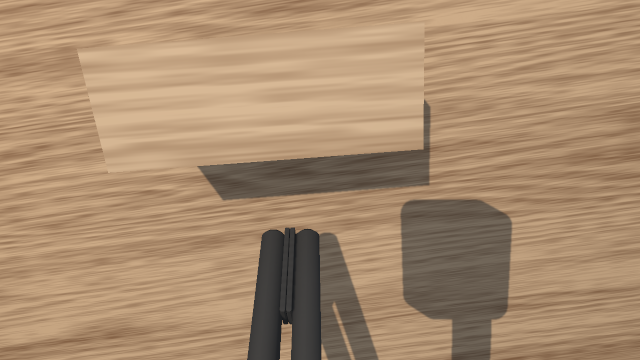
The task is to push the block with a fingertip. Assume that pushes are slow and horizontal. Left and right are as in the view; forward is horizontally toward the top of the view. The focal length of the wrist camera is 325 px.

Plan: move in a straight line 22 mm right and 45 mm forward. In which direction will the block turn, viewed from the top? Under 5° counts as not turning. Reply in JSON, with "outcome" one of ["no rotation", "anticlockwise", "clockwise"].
{"outcome": "anticlockwise"}

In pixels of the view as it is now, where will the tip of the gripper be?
[356, 108]

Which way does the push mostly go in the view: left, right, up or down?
up

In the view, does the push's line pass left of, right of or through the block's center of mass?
Right of it

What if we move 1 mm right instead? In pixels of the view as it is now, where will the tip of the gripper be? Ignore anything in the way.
[294, 236]
